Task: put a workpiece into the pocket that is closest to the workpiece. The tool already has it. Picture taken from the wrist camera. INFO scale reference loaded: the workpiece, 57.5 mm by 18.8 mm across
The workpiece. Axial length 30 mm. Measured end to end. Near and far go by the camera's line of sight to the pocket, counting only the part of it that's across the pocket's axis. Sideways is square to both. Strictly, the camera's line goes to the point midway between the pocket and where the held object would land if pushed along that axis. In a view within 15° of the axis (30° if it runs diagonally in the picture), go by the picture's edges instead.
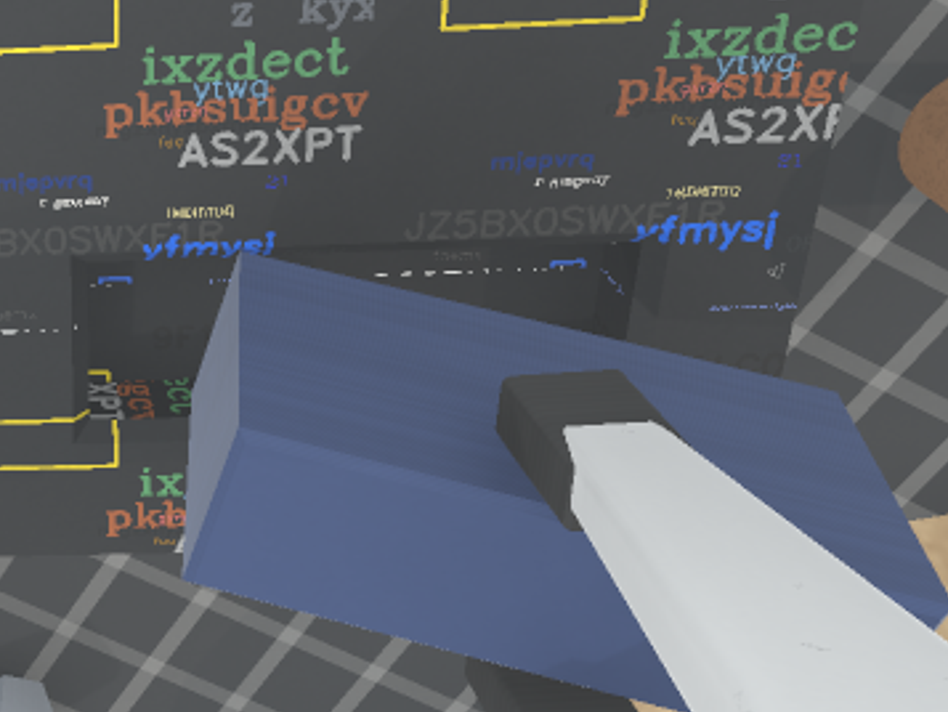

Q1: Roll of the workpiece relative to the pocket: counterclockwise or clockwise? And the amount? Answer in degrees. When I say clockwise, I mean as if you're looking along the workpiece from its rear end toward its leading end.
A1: Clockwise, 13 degrees
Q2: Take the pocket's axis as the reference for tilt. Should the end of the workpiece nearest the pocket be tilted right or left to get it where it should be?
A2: left
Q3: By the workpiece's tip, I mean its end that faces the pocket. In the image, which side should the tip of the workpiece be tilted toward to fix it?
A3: Left
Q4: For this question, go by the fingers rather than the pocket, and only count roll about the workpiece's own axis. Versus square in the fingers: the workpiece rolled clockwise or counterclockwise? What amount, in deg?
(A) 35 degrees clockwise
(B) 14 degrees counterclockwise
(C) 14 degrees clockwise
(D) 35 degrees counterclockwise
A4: C
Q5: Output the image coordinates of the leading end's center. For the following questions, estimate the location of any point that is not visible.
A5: (494, 387)
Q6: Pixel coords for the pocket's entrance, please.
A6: (358, 343)
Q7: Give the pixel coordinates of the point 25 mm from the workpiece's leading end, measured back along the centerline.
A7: (534, 559)
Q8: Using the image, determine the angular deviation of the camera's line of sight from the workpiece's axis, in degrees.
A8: 38 degrees
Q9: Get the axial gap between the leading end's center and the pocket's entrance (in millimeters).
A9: 13.4 mm
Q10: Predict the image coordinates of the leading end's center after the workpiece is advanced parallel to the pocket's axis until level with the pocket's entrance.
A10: (453, 323)
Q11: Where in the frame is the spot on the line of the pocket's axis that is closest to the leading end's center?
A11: (390, 408)
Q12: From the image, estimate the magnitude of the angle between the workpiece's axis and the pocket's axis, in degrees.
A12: 11 degrees
